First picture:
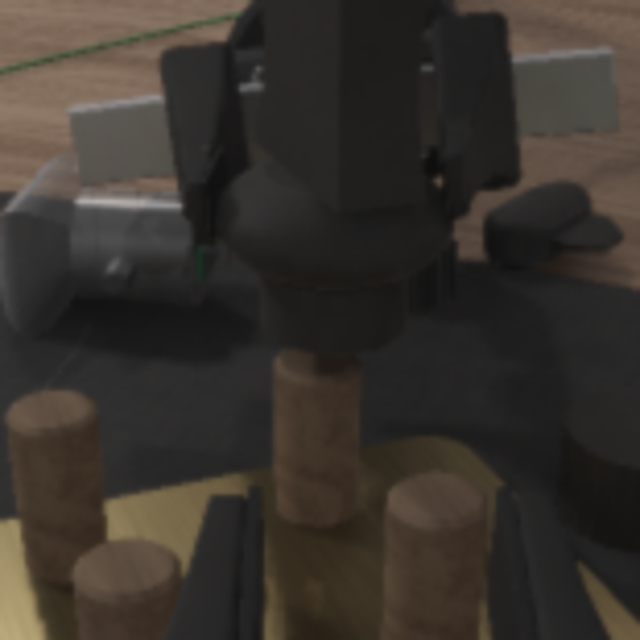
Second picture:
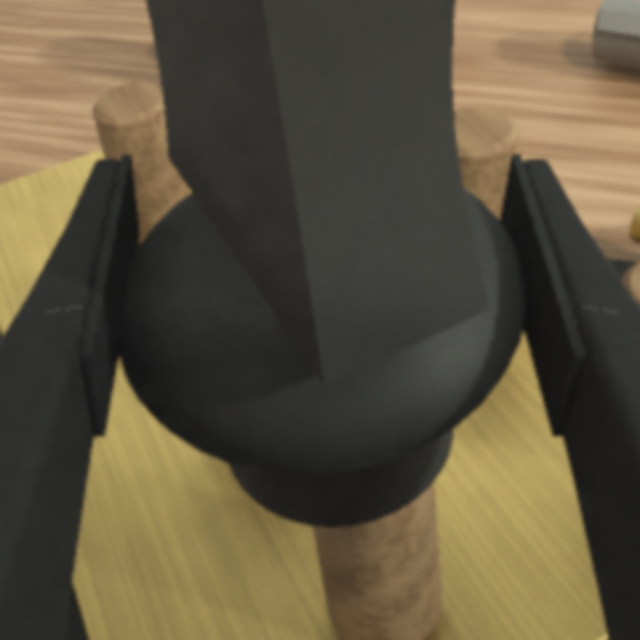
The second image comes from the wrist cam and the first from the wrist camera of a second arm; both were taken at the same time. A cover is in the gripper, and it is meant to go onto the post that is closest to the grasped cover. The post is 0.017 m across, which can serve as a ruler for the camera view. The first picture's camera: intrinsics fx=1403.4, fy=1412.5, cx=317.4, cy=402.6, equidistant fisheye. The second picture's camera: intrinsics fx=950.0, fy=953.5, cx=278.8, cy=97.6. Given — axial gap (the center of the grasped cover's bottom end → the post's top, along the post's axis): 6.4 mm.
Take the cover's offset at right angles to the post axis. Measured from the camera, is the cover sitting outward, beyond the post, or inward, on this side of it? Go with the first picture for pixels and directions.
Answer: Outward

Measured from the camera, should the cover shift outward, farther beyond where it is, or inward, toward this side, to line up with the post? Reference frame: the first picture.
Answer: Inward

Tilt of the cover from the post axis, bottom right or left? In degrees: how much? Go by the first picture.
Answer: 0°

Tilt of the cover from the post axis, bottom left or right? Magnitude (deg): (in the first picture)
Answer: 0°

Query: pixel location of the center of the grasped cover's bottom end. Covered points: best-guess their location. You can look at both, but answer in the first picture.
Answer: (333, 322)

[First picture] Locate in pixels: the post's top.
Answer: (317, 359)

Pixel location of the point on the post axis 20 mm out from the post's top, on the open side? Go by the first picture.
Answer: (317, 264)

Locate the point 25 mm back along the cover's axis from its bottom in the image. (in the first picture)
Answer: (335, 202)

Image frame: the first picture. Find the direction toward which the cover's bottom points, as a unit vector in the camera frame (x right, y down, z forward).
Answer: [-0.01, 0.88, 0.48]

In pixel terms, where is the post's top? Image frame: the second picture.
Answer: (364, 439)

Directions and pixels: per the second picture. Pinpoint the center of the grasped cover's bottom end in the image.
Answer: (337, 426)

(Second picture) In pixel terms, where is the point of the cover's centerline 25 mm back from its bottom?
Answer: (313, 269)

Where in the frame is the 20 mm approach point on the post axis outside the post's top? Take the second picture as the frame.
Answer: (349, 324)

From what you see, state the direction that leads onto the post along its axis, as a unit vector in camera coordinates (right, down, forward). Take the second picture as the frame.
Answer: [0.13, 0.86, 0.50]

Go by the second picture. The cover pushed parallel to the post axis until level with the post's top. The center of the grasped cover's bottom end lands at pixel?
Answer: (343, 461)

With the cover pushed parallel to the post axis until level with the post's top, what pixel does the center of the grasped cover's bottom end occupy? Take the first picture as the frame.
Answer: (332, 352)

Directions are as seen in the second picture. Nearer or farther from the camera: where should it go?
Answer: farther

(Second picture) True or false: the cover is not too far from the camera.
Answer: True
